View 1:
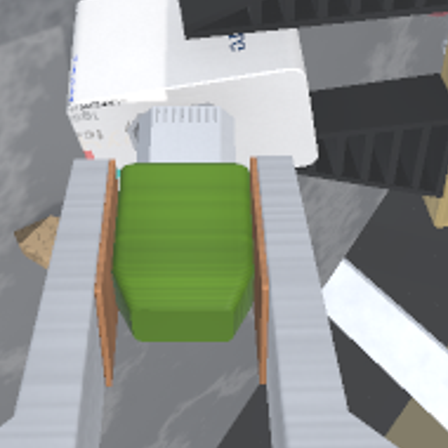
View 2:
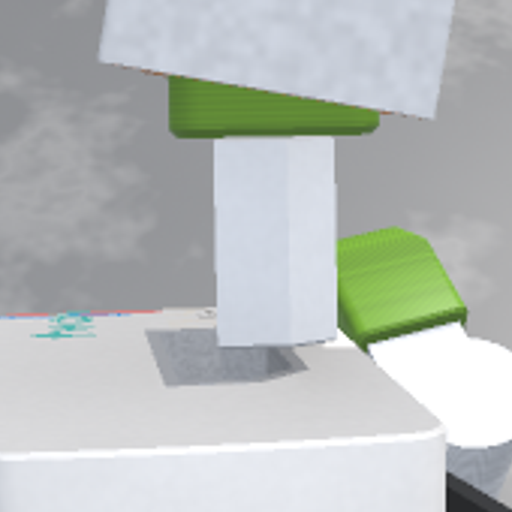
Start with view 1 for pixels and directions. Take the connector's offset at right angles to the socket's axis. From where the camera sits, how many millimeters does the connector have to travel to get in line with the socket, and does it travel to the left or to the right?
1.5 mm, to the left
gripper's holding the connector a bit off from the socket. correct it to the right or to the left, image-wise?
to the left
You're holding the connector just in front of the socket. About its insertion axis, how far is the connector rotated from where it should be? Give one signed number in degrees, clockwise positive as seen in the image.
+9.6°
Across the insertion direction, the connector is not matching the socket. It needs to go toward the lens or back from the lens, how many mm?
Back from the lens, 4.2 mm.
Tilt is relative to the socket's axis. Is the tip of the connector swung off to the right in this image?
Yes.
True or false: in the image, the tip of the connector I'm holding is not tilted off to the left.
True
